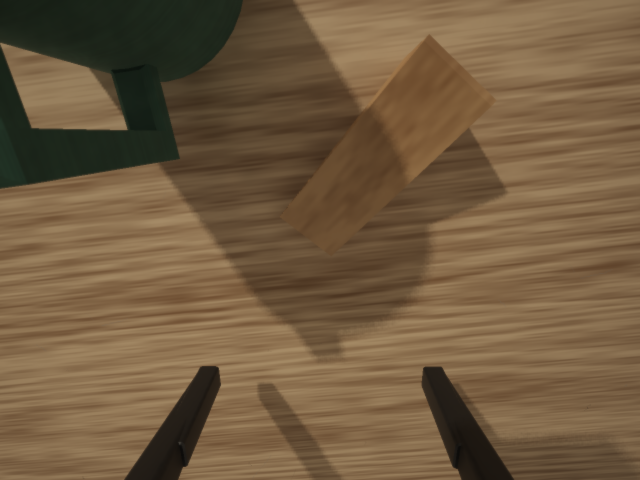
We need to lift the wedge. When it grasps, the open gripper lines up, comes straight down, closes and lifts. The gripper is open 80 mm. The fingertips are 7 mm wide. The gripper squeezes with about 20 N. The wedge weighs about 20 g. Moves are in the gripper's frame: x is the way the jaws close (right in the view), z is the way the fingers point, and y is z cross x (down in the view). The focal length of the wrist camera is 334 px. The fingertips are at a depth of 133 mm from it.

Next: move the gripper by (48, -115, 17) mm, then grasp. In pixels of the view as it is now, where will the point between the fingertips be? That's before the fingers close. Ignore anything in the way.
(457, 61)

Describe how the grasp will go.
A finger catches its edge, and pushes it aside.
